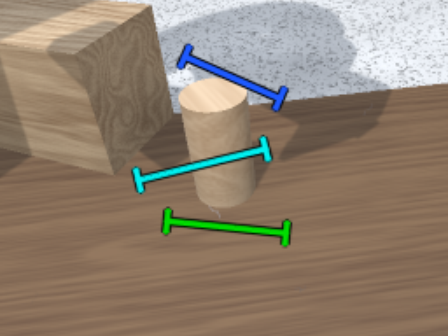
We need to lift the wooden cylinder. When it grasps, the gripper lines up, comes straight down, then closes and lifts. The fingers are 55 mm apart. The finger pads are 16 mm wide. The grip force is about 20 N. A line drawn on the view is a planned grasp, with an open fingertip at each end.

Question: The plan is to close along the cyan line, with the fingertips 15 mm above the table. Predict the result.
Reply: It's held firmly, and lifts cleanly.
